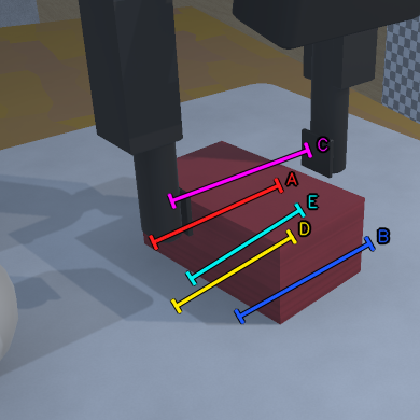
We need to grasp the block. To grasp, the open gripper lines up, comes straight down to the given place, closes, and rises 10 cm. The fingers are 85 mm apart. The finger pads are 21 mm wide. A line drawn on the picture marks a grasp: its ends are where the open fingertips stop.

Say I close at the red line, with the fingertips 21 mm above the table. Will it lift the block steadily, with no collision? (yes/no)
yes
